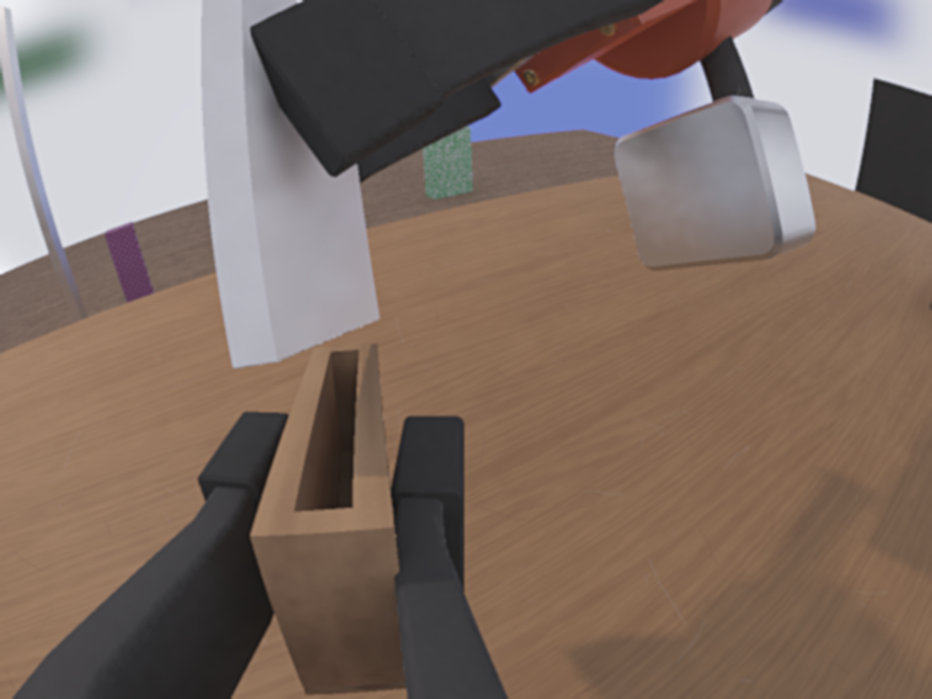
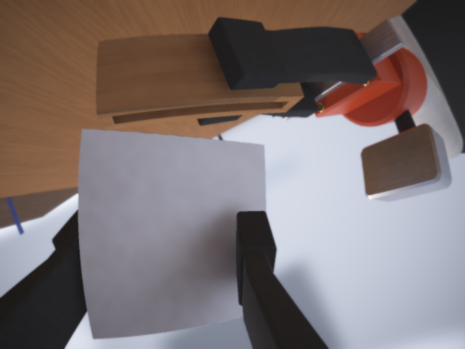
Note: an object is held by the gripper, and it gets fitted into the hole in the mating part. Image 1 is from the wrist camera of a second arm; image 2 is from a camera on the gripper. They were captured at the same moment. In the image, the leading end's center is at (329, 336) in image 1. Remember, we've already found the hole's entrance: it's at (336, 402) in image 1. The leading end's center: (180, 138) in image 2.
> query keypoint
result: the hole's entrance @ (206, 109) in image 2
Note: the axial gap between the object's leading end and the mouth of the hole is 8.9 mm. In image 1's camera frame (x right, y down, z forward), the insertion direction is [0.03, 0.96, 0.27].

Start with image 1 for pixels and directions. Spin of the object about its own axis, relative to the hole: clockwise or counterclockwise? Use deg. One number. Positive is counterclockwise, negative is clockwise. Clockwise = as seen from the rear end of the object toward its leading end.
-11
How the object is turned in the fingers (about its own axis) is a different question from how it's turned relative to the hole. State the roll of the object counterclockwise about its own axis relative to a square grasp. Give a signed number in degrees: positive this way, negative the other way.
-27
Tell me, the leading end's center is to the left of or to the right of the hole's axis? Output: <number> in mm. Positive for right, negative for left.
0
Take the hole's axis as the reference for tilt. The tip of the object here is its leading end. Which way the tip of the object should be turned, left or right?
It should be turned to the left.
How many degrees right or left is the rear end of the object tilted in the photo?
4° left.
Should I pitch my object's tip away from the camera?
Yes.
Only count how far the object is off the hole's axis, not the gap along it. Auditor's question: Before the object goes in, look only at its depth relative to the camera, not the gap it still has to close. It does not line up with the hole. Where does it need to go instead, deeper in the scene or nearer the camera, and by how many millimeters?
Nearer the camera, 10 mm
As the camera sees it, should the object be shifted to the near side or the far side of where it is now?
the near side
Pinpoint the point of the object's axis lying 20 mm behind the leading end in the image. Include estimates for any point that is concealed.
(312, 227)
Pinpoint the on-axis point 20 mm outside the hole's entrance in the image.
(324, 283)
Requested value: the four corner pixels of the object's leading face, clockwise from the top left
(233, 369), (355, 323), (379, 319), (277, 362)
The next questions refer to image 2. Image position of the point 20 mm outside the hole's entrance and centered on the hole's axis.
(217, 165)
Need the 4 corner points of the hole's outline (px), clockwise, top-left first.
(111, 116), (289, 101), (281, 108), (114, 124)
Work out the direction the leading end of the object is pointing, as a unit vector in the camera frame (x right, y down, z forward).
[-0.02, -0.99, 0.10]
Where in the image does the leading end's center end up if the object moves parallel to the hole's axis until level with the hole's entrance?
(176, 113)
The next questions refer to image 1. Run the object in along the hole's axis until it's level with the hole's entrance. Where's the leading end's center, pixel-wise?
(334, 382)
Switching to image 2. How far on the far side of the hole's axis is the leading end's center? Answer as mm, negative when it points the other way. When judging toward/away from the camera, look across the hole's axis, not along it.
-1
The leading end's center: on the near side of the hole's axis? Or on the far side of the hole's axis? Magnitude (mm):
near side, 1 mm
